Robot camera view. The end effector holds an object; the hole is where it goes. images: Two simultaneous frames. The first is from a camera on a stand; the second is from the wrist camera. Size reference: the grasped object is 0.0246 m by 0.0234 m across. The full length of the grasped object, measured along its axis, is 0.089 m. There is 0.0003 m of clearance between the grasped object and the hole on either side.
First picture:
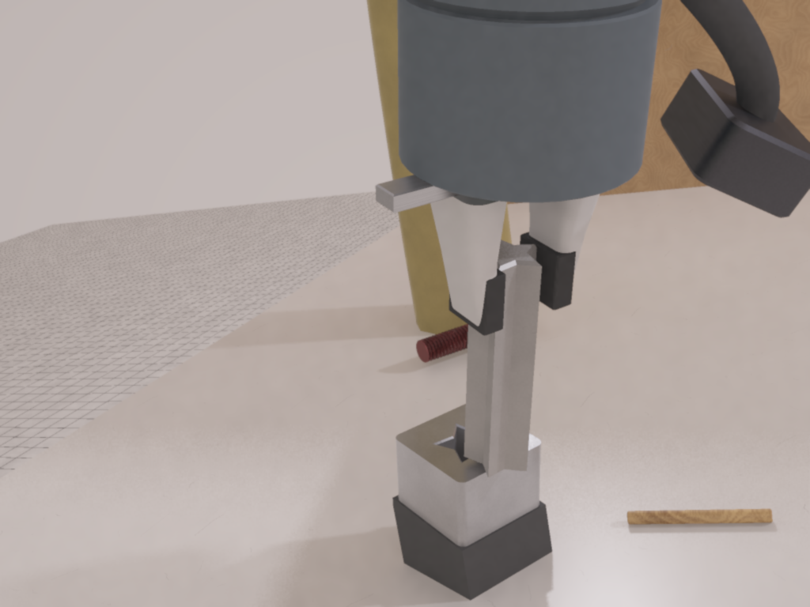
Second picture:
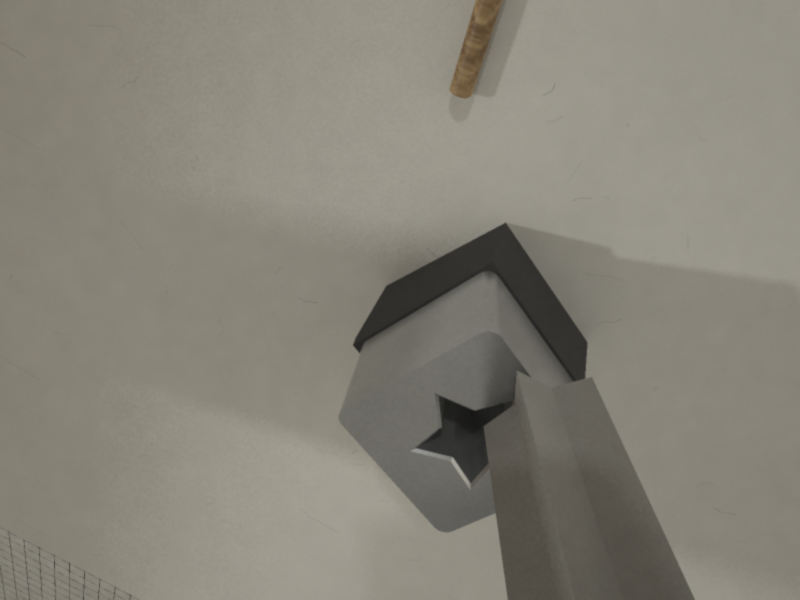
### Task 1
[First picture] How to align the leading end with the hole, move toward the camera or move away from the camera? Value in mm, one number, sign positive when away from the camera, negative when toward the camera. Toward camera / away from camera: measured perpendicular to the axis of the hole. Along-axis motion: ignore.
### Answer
13.4
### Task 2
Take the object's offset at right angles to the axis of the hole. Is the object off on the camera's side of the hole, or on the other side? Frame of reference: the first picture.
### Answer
the camera's side
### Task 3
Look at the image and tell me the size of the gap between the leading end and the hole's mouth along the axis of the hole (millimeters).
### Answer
0.9
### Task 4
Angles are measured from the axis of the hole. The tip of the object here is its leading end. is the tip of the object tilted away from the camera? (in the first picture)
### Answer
yes
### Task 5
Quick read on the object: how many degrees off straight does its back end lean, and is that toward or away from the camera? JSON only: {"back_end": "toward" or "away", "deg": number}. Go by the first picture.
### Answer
{"back_end": "toward", "deg": 4}
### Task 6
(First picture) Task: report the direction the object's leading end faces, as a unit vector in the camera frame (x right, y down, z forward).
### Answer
[0.01, 0.86, 0.50]
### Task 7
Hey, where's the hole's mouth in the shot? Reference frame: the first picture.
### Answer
[470, 442]
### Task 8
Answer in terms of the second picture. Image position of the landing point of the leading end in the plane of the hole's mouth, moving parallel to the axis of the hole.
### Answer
[543, 410]
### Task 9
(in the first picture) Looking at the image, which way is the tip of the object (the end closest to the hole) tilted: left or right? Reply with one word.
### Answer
left
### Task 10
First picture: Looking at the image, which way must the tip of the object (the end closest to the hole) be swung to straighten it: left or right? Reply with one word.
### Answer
right
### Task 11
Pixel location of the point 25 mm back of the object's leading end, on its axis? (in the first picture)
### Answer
[500, 406]
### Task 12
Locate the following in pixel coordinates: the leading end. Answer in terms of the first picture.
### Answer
[497, 459]
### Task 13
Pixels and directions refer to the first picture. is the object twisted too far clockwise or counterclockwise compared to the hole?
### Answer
clockwise
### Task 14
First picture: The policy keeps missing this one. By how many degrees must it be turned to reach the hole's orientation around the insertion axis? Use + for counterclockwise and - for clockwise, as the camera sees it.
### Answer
5°
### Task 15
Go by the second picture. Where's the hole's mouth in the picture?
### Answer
[473, 439]
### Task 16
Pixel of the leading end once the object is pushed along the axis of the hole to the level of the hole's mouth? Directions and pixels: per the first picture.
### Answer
[497, 461]
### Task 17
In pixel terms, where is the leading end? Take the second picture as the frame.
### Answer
[543, 412]
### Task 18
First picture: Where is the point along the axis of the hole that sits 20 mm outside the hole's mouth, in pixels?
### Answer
[469, 398]
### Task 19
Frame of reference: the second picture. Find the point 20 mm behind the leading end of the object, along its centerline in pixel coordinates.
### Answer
[563, 478]
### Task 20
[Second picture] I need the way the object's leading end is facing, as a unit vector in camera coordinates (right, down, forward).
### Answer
[0.04, -0.42, 0.90]
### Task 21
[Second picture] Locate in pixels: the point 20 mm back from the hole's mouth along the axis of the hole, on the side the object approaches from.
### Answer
[471, 508]
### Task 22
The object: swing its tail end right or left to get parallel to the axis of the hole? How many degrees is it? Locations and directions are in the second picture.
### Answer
5 degrees left
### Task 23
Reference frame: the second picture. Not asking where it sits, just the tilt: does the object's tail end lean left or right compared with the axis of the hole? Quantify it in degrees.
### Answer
5 degrees right
